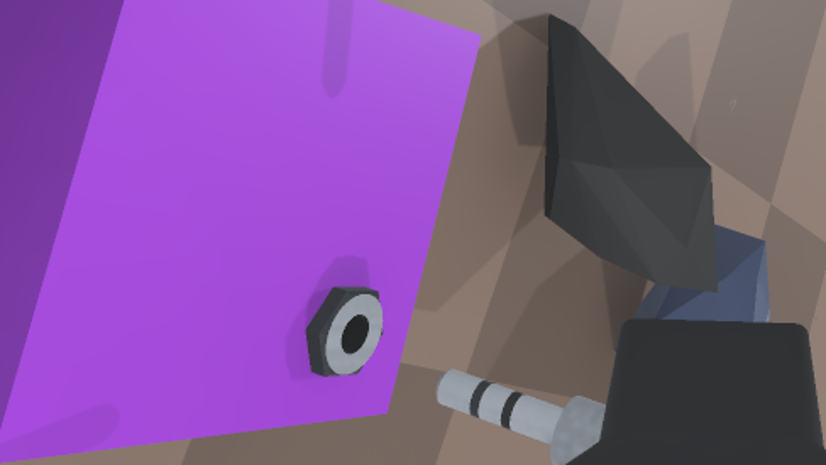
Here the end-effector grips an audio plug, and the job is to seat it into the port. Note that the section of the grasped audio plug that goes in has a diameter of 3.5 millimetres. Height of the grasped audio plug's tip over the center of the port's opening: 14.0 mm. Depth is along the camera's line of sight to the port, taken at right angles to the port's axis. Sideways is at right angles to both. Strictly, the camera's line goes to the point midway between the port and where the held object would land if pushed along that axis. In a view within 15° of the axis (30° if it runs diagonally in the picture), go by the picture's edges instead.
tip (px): (442, 384)
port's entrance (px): (355, 334)
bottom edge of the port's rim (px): (347, 353)
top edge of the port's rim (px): (362, 314)
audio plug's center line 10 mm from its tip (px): (530, 416)
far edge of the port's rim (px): (366, 338)
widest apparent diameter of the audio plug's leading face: 26 px
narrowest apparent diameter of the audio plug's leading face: 11 px
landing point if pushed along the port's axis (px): (335, 347)
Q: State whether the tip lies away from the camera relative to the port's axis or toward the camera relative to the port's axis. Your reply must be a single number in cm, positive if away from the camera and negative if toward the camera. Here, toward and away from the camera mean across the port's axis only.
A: -0.22
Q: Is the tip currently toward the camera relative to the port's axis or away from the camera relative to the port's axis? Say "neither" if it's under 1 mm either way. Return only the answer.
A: toward
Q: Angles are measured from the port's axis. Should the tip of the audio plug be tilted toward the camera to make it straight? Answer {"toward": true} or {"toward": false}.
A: {"toward": false}
